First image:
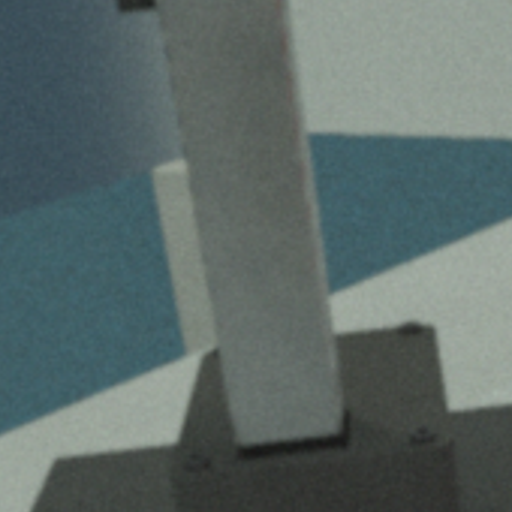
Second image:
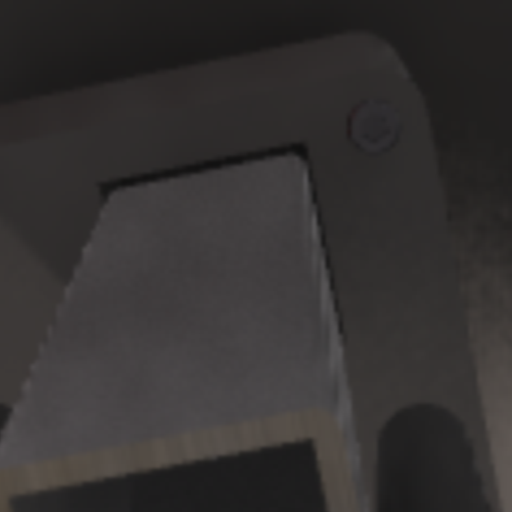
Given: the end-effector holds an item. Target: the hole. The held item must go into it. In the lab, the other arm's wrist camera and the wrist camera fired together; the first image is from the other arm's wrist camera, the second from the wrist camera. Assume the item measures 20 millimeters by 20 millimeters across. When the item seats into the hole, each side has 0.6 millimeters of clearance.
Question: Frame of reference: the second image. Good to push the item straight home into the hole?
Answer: Yes. It's lined up and straight, so slide it straight in.
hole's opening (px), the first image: (293, 434)
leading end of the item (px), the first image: (290, 420)
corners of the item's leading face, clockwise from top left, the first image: (241, 408), (343, 396), (342, 432), (234, 445)
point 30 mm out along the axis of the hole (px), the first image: (268, 274)
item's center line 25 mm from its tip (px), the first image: (269, 286)
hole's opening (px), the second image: (223, 264)
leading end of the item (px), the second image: (223, 269)
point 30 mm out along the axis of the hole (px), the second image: (217, 334)
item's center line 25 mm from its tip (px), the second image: (218, 324)
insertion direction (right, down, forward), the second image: [0.02, -0.22, 0.97]
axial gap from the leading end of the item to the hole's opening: 3 mm
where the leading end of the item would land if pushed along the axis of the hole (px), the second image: (224, 263)
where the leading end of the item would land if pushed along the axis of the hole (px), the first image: (292, 434)
